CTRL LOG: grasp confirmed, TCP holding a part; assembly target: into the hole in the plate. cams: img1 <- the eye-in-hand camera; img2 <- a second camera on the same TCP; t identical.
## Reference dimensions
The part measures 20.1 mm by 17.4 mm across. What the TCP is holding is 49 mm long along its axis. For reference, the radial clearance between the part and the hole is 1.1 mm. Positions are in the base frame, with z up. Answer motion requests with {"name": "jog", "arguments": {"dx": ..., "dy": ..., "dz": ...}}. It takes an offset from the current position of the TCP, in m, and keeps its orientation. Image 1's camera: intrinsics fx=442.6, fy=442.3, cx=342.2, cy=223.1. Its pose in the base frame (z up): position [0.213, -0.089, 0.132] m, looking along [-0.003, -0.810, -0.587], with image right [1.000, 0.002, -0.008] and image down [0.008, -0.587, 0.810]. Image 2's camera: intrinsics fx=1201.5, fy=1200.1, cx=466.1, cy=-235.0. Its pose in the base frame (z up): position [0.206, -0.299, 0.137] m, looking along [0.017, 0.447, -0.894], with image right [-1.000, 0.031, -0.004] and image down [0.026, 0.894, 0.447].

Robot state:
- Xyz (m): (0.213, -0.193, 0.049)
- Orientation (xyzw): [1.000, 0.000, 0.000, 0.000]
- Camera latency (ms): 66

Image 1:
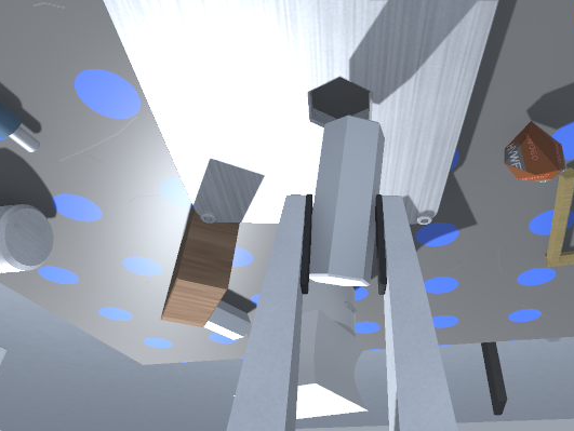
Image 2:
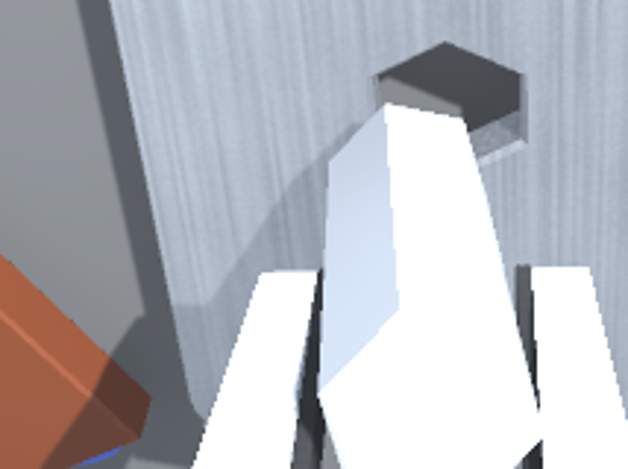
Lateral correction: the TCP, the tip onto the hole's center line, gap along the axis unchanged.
{"name": "jog", "arguments": {"dx": -0.005, "dy": 0.000, "dz": 0.000}}
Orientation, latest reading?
[1.000, 0.000, 0.000, 0.000]
